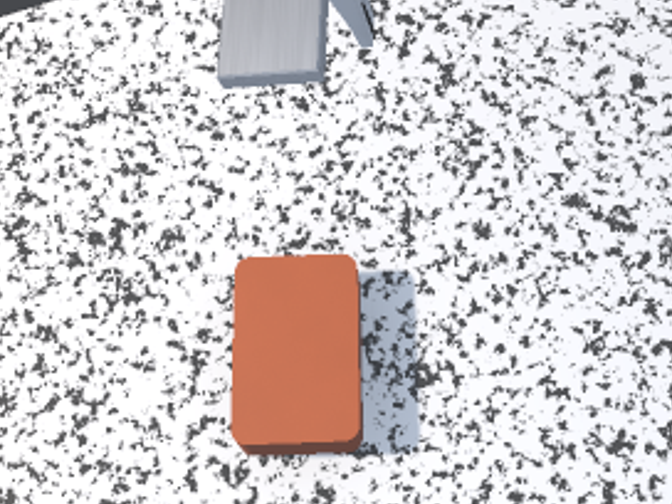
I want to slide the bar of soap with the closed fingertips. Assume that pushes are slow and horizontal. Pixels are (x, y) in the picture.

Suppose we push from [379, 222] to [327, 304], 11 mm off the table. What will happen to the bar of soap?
It slides along with almost no turn.
